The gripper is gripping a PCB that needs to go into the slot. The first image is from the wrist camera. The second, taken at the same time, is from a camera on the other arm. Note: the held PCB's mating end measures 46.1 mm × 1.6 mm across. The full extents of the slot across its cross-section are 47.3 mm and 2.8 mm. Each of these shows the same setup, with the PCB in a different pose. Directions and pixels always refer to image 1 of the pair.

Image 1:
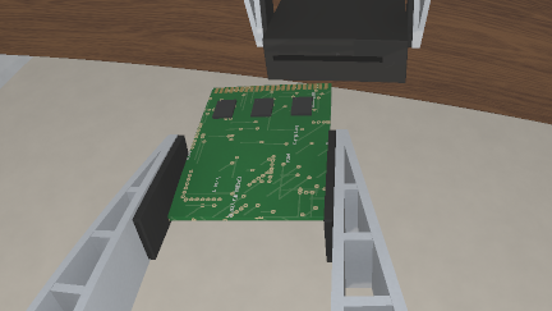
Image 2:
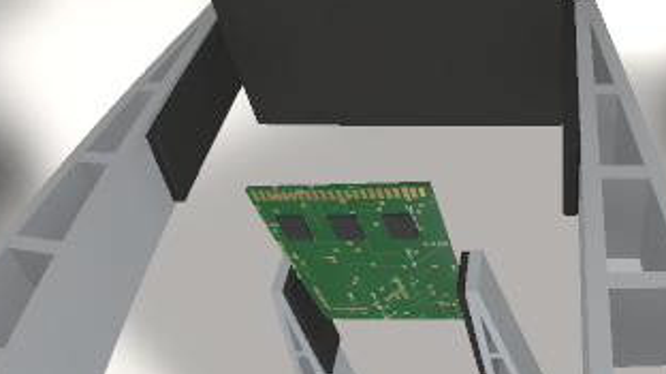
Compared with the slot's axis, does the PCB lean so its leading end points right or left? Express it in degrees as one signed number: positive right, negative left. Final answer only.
-4

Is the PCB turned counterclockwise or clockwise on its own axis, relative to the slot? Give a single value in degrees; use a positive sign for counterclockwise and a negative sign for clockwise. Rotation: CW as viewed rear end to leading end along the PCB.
0

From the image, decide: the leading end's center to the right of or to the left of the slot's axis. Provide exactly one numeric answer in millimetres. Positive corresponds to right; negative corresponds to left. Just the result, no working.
-18.6

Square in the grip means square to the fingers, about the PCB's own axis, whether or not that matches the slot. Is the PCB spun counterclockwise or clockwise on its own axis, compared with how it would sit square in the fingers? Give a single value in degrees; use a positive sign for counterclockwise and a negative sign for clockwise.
0

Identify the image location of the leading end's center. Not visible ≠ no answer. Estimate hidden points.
(271,86)

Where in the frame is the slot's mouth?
(327,58)

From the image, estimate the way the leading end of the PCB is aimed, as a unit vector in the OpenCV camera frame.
[0.00, -0.70, 0.71]

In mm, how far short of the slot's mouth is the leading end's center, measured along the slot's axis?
27.1 mm

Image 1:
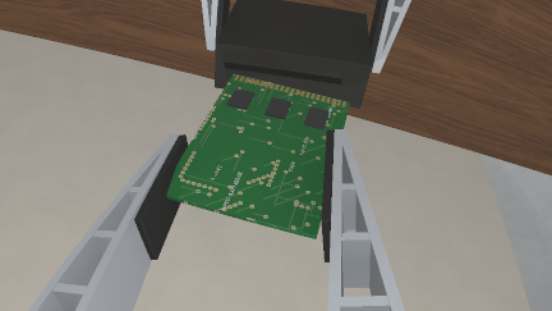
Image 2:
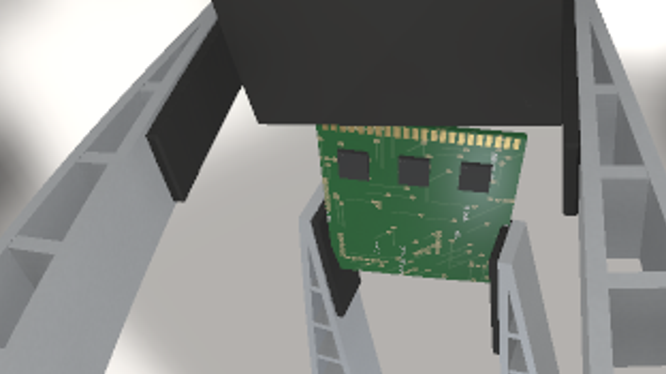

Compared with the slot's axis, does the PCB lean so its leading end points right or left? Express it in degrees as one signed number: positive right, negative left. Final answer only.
9

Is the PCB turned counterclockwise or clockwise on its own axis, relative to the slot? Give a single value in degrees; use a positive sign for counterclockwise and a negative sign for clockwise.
-1

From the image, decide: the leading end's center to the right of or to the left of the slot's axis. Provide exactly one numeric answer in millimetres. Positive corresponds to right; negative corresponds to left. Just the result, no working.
4.3

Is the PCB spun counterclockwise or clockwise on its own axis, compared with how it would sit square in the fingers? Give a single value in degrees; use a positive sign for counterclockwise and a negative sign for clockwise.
-13

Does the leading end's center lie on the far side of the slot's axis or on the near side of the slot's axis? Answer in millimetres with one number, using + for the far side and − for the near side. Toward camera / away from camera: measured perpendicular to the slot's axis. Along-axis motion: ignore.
0.0

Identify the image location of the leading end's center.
(291,89)

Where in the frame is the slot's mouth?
(282,73)

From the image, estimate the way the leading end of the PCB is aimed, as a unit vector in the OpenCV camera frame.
[0.15, -0.67, 0.73]

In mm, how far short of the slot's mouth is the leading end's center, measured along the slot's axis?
9.9 mm

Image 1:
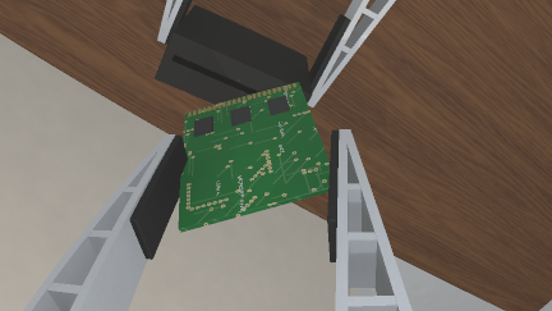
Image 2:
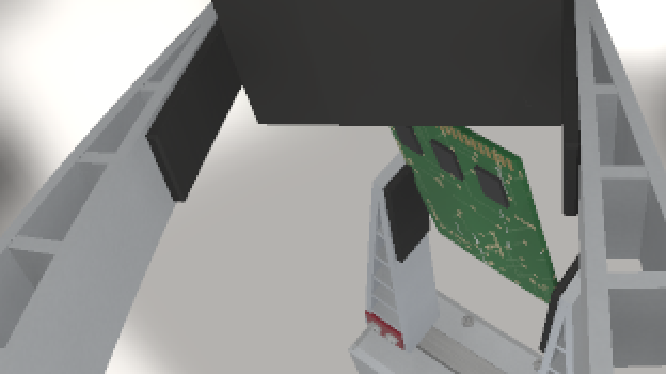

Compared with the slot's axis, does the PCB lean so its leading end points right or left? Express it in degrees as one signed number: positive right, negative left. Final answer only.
-8

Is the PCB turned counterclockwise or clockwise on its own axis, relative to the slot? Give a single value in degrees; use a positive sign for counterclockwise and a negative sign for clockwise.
39

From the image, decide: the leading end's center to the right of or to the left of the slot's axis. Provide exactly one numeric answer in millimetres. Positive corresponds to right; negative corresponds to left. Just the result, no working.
7.6

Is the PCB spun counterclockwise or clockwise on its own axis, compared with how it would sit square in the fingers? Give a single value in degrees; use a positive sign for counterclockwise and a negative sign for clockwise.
7

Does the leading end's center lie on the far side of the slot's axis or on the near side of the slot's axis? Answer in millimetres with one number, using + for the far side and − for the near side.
2.7

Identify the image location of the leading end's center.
(241,98)

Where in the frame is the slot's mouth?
(226,80)

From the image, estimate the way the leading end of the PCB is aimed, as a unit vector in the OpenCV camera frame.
[-0.25, -0.59, 0.77]

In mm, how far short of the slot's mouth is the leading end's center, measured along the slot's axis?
7.5 mm

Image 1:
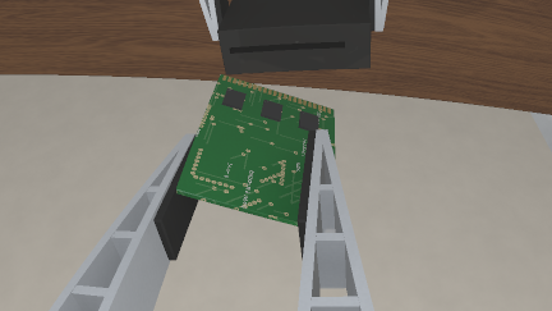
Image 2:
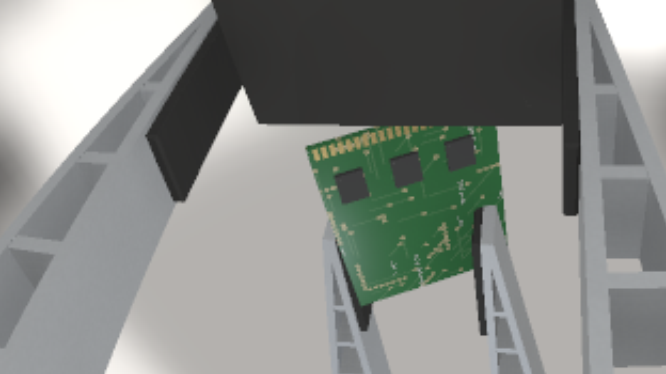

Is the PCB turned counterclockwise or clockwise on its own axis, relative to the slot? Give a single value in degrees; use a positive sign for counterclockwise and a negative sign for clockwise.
-24

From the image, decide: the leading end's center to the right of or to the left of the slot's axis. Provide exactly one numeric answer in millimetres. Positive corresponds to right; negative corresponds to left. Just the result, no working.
-0.4

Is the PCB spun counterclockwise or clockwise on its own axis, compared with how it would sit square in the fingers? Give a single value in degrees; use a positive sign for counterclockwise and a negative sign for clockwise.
-24

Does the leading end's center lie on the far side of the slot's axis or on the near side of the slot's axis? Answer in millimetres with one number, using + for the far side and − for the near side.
9.8

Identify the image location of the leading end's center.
(277,93)

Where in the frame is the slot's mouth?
(286,47)

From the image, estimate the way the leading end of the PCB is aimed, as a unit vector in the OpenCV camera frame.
[-0.03, -0.64, 0.77]

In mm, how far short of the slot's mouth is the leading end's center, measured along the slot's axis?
18.8 mm

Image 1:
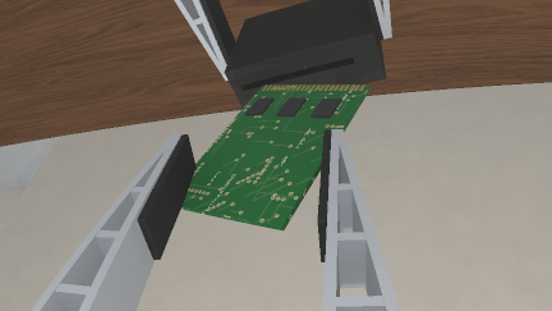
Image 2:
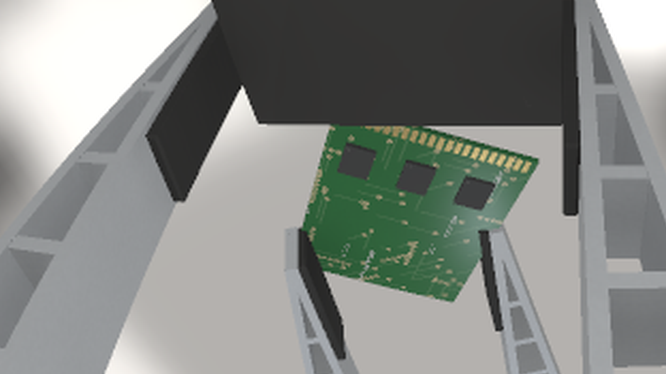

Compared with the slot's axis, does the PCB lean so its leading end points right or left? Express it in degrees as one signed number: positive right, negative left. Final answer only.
22

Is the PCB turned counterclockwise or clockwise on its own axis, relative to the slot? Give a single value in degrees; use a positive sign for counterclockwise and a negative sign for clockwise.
0

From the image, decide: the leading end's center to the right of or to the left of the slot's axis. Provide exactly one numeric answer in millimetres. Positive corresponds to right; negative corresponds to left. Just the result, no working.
7.3

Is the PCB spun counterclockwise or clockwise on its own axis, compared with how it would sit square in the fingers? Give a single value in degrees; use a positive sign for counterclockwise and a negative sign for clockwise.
15

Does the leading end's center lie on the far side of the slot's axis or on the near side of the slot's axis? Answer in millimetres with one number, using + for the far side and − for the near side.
-3.6

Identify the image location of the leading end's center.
(313,86)

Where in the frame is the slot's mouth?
(295,74)

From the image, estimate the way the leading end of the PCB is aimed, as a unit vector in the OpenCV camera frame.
[0.39, -0.68, 0.62]

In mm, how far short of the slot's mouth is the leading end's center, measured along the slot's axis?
12.0 mm
